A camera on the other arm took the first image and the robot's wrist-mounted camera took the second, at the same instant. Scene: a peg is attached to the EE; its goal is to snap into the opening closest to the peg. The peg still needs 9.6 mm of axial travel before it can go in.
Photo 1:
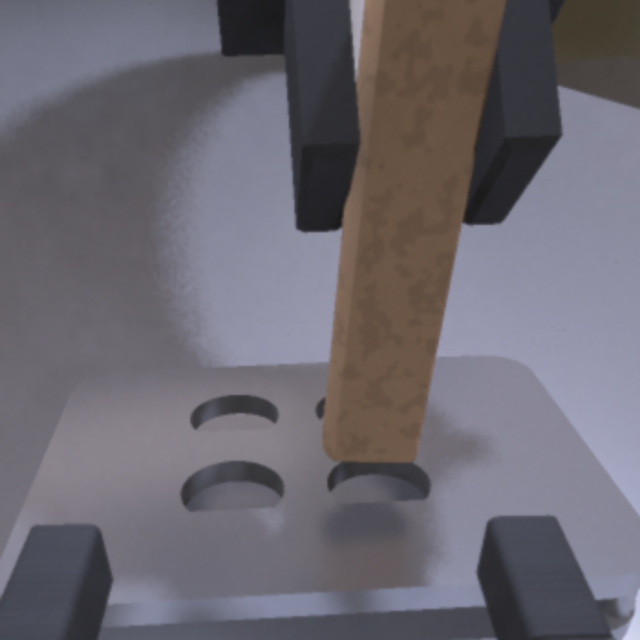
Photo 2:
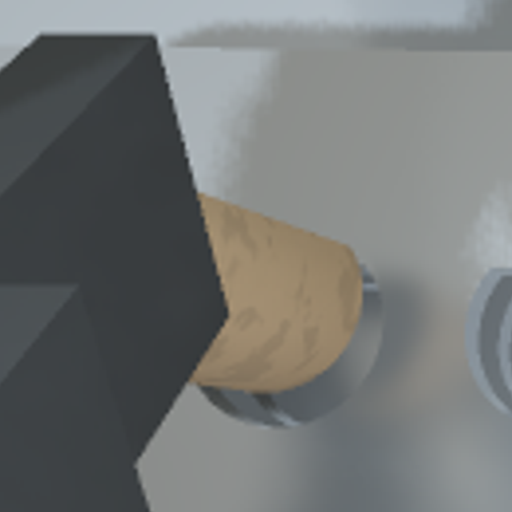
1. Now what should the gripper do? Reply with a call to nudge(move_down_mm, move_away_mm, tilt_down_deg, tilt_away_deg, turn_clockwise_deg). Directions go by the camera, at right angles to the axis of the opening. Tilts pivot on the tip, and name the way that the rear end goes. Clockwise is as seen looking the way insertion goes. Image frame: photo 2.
nudge(2.4, 2.2, -1, -4, 1)
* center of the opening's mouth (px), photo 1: (378, 482)
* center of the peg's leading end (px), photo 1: (368, 449)
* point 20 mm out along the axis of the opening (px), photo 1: (384, 397)
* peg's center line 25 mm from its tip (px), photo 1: (385, 330)
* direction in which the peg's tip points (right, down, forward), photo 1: [-0.06, 0.81, 0.59]
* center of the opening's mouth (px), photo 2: (283, 326)
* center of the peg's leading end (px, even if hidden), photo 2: (276, 300)
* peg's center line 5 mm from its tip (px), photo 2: (252, 294)
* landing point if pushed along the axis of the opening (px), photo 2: (310, 310)
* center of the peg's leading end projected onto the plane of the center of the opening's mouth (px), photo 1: (366, 488)
